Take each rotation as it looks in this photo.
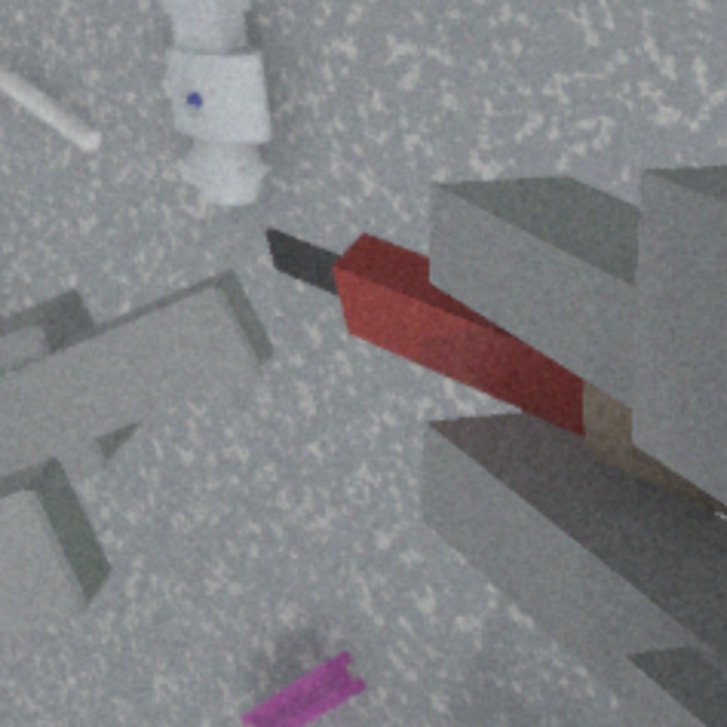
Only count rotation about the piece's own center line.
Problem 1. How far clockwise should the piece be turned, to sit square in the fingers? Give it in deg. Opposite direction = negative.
26
